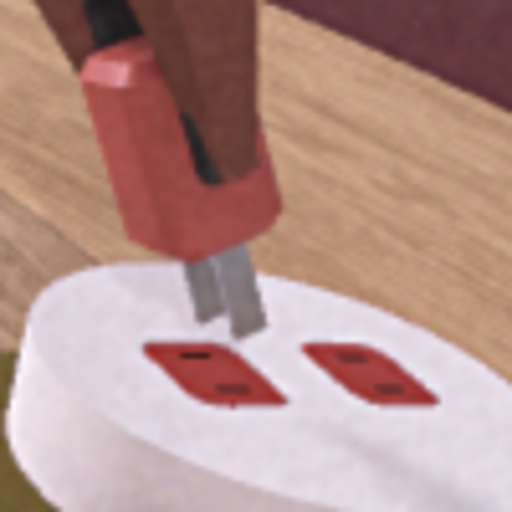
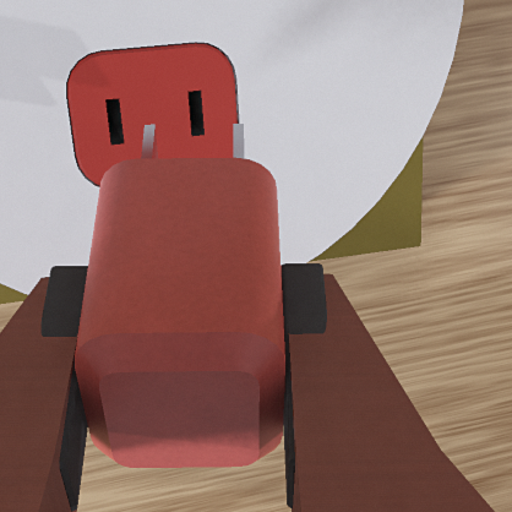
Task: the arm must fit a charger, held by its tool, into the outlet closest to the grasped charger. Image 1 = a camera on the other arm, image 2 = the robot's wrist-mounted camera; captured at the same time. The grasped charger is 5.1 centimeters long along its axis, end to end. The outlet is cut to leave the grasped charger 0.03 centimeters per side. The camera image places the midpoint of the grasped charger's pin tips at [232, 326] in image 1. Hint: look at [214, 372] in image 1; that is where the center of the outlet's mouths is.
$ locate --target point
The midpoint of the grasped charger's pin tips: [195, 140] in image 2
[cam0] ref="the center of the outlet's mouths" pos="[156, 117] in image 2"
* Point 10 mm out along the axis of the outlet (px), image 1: [228, 322]
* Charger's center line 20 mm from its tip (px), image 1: [203, 219]
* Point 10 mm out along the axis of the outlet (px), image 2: [165, 129]
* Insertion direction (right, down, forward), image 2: [-0.24, -0.40, 0.88]
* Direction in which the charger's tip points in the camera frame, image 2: [-0.01, -0.75, 0.66]
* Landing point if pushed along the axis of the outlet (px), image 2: [182, 126]
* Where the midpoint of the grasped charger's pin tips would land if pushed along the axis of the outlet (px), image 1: [217, 383]
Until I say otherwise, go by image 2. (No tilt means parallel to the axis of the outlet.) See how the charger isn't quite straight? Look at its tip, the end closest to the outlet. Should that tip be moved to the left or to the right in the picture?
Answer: Left
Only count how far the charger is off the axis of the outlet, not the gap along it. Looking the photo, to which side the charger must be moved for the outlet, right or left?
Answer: Left
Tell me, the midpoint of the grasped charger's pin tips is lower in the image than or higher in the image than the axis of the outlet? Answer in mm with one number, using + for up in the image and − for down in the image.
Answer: -1.6
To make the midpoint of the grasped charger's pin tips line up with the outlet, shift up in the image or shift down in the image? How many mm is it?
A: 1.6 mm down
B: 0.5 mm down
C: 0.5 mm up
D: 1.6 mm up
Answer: D
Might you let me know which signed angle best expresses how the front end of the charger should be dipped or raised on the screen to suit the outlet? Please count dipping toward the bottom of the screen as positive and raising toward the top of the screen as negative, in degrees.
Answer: +24°
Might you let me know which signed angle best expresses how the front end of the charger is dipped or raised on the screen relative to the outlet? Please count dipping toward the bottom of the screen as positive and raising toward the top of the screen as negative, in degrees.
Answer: -24°
